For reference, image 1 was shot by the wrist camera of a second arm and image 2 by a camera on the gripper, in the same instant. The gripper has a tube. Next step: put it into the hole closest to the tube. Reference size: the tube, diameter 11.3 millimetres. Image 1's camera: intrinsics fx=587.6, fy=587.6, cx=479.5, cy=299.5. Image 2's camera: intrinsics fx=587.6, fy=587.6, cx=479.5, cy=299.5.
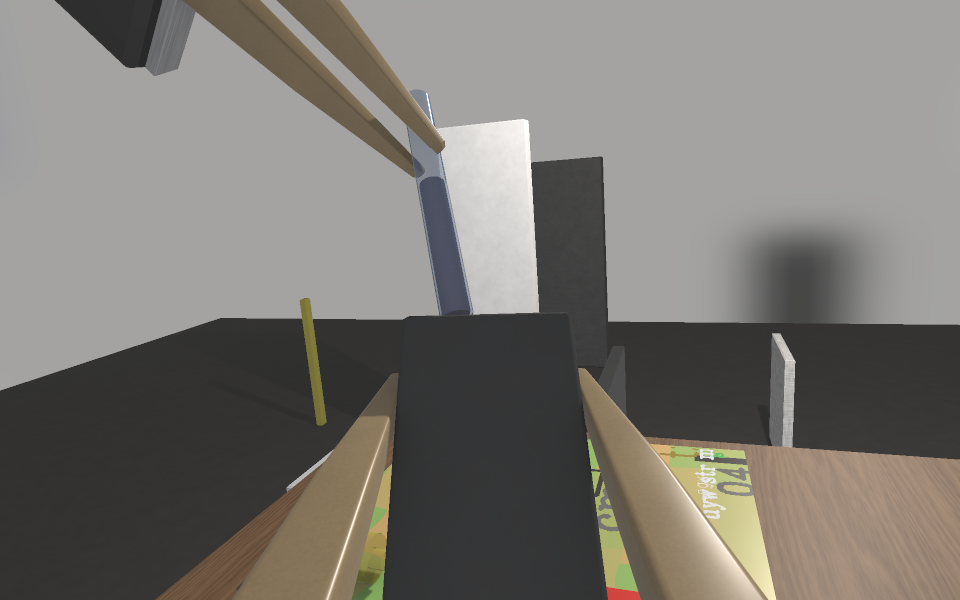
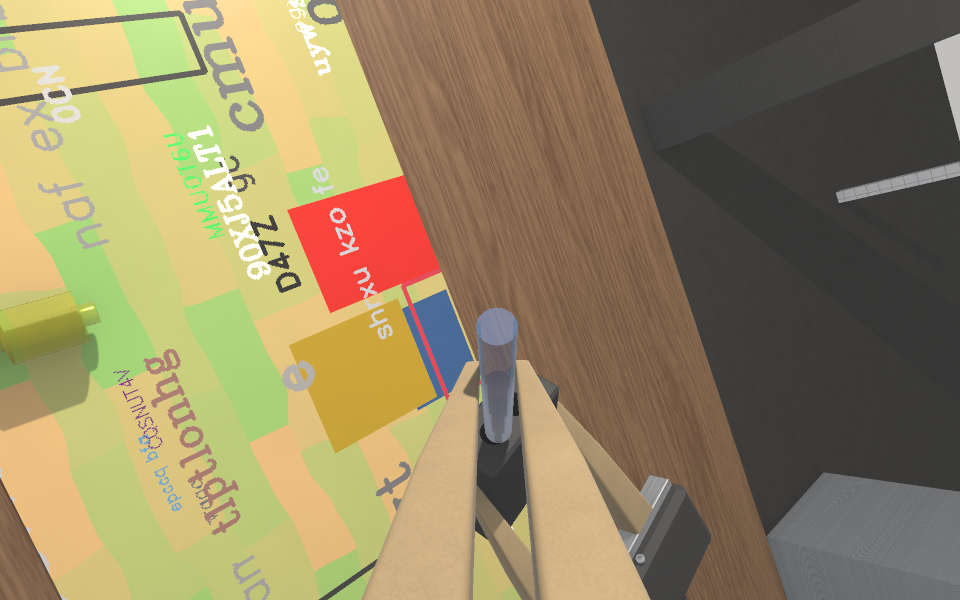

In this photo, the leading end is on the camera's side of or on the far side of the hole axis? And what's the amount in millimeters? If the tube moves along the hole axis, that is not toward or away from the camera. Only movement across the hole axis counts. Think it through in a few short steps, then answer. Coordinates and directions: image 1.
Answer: Image 1: leading end at [457, 317], hole at [456, 332]
Image 2: leading end at [498, 430], hole at [493, 432]
Let g be the gap along the axis, d the offset away from image 1's camera, and s the offset to the right in image 1
s ≈ 0.0 mm
In image 1 it looks 4.9 mm out along the axis: 0.84 g - 0.53 d = 4.9
In image 2 it looks 2.1 mm across the axis (right is positive): -0.83 d + 0.56 s = 2.1
Solving: g = 4.2 mm, d = -2.5 mm
So: Camera's side, 2.5 mm

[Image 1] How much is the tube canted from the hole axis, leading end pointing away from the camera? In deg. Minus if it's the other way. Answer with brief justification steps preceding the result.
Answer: Leading end at [457, 317]
50 mm back along its center line: [434, 198]
If it were straight, that would be at [457, 207]
The difference has a component of 11.2 px towards the camera
At about 1.91 px/mm, that's 11.2 / 1.91 = 5.9 mm
Its back end leans asin(5.9 / 50) = 7° that way, so its leading end points away from the camera
So: 7

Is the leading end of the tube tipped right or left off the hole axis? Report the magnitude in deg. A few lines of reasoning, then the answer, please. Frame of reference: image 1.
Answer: Leading end at [457, 317]
50 mm back along its center line: [434, 198]
If it were straight, that would be at [457, 207]
The difference has a component of 23.1 px left
At about 2.68 px/mm, that's 23.1 / 2.68 = 8.6 mm
Its back end leans asin(8.6 / 50) = 10° that way, so its leading end points right
So: Right, 10°
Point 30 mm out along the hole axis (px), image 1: [457, 261]
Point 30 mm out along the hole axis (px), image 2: [491, 395]
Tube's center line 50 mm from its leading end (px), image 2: [497, 390]
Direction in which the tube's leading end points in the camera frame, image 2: [0.03, 0.47, 0.88]
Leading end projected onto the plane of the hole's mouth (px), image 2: [498, 435]
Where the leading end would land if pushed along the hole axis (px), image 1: [457, 328]

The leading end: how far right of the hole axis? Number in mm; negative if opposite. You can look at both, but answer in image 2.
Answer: 2.1

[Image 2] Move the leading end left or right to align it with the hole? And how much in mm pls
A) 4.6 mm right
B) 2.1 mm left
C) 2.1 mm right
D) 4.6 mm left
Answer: B

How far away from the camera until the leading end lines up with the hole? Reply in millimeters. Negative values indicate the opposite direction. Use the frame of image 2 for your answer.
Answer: 1.4

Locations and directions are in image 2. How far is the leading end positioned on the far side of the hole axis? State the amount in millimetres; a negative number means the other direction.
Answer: -1.4

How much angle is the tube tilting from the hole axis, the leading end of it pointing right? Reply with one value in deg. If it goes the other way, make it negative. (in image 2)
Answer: 0
